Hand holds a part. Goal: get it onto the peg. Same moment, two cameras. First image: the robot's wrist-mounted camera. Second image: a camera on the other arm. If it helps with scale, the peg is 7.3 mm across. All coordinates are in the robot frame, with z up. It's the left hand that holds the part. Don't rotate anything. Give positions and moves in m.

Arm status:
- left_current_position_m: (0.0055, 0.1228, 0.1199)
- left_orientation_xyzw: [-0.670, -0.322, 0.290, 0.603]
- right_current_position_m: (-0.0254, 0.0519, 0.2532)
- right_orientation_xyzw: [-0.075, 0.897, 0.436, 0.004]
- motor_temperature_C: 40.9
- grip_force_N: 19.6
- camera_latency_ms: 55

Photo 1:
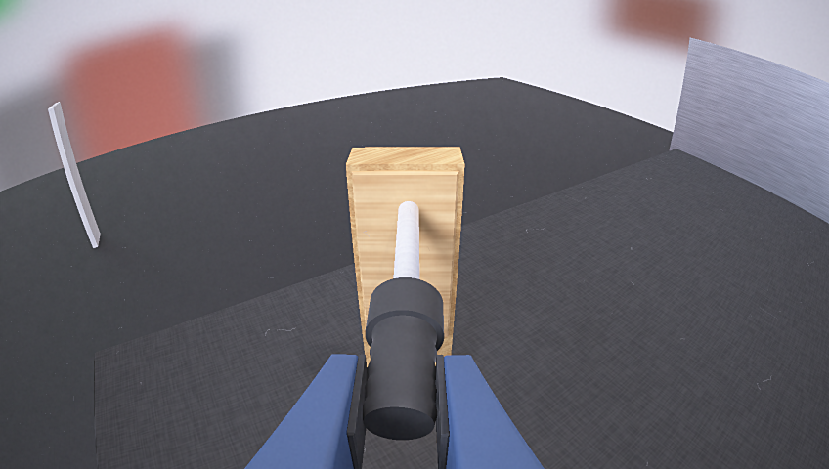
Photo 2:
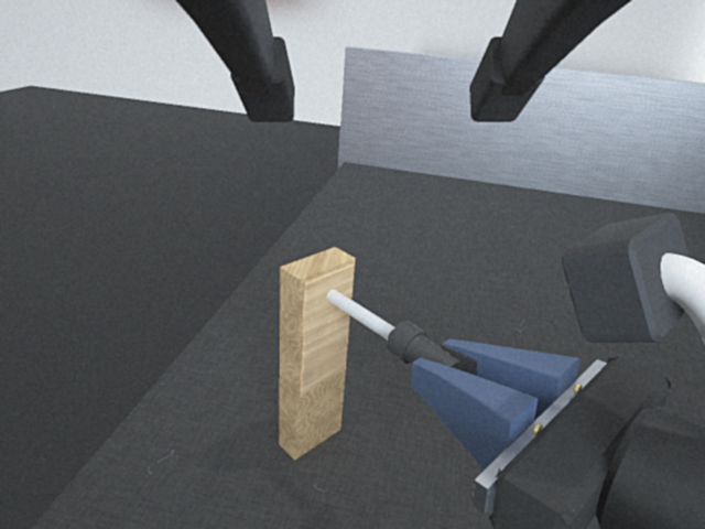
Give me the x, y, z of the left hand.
(0.0055, 0.1228, 0.1199)
